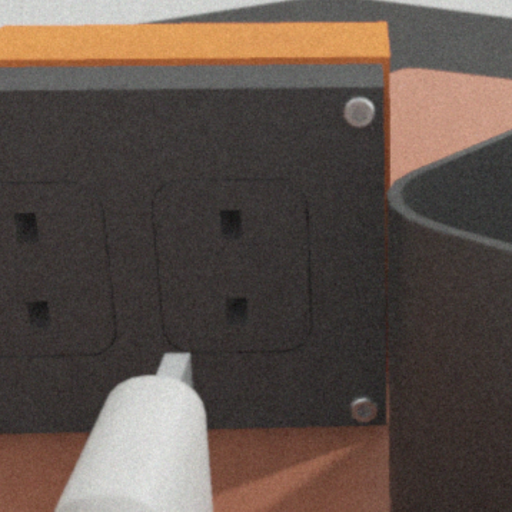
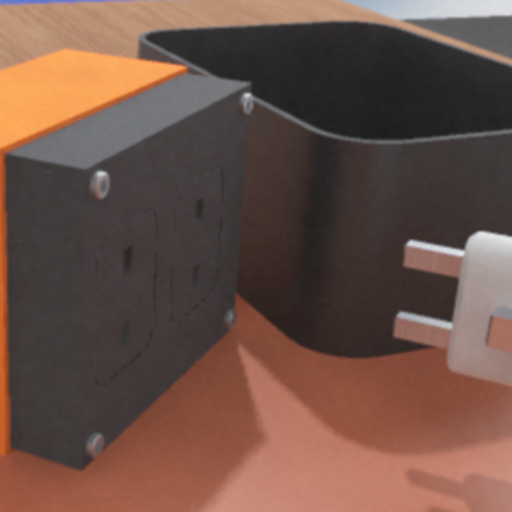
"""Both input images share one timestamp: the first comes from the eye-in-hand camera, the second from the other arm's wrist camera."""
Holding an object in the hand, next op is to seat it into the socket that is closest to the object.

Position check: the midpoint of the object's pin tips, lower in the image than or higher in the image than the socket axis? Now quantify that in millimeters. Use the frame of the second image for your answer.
0 mm
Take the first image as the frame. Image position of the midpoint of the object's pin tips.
(184, 426)
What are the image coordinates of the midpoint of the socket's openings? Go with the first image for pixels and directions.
(233, 268)
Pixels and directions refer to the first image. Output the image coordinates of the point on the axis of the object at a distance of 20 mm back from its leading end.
(160, 502)
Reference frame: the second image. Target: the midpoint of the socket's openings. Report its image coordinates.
(197, 244)
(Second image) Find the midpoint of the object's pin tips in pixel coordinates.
(400, 288)
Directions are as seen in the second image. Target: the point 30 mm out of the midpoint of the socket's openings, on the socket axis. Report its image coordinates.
(289, 264)
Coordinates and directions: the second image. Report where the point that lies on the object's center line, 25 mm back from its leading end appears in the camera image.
(490, 308)
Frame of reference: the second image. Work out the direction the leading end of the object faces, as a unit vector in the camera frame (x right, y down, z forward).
[-0.88, -0.21, 0.42]
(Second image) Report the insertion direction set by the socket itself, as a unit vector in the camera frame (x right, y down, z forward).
[-0.88, -0.21, 0.42]
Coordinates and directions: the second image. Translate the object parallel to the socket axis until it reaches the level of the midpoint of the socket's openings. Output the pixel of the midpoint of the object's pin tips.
(197, 244)
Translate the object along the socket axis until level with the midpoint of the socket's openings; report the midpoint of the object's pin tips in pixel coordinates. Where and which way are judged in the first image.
(233, 269)
